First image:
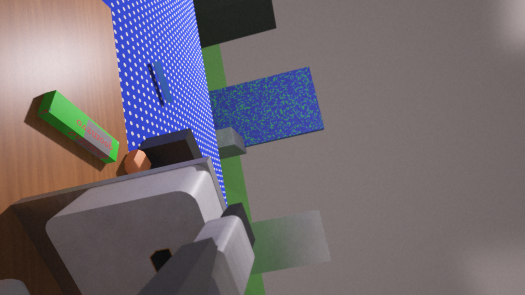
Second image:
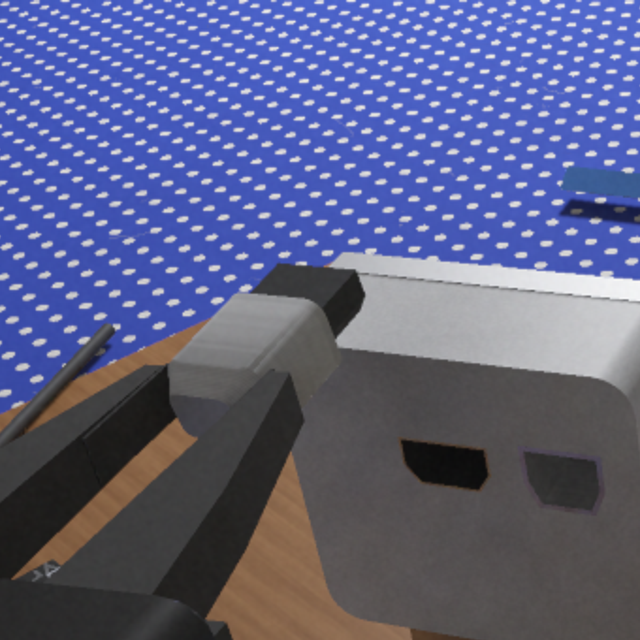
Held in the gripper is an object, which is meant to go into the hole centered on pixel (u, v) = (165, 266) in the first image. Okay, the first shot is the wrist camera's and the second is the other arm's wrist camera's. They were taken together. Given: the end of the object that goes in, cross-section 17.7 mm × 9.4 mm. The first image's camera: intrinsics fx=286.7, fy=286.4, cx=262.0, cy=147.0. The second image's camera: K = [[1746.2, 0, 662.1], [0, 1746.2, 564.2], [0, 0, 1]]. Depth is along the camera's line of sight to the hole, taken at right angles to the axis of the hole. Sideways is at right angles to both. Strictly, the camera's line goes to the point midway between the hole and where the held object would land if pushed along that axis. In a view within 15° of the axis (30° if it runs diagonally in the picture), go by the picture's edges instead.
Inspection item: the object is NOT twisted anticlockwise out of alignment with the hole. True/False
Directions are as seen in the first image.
False
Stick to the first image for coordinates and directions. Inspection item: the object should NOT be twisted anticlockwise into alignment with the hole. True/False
True
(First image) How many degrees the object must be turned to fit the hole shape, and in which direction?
4° clockwise
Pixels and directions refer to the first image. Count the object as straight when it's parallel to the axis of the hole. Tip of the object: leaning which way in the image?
Right
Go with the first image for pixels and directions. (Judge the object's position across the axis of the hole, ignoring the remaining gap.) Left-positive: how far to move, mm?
23.3 mm
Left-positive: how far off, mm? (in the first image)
-23.3 mm
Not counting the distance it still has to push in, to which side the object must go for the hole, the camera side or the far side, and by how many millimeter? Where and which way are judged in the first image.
To the far side, 35.9 mm.
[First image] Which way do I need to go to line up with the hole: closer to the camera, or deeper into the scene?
Deeper into the scene.
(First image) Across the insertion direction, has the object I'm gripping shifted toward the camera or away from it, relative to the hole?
It has shifted toward the camera.
